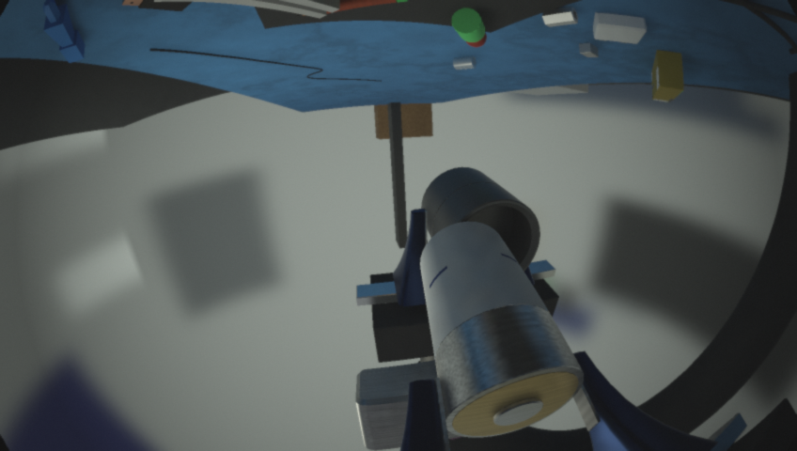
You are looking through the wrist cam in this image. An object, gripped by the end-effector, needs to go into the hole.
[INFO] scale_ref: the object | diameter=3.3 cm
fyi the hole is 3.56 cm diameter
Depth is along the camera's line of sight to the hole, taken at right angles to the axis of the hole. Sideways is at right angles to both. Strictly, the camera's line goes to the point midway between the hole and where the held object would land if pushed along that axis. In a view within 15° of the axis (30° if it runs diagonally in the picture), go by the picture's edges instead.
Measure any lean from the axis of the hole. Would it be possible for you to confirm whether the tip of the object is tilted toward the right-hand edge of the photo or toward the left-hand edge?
It is tilted toward the right-hand edge.
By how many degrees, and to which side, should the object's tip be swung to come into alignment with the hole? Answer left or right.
4.3 degrees, left
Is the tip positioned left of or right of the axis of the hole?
Left
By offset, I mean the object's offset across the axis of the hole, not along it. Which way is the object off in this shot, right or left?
It's off to the left.
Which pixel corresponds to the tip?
[463, 260]
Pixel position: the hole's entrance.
[495, 250]
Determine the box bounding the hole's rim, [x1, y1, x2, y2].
[452, 208, 533, 286]
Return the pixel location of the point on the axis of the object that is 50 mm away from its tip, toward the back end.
[505, 372]
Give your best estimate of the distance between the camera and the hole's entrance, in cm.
11.1 cm
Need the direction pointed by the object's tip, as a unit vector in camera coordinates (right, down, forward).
[-0.03, -0.45, 0.89]
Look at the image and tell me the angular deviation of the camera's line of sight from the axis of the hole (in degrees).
40.9°
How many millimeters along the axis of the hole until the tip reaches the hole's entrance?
1 mm
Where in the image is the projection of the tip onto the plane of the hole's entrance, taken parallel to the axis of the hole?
[462, 258]
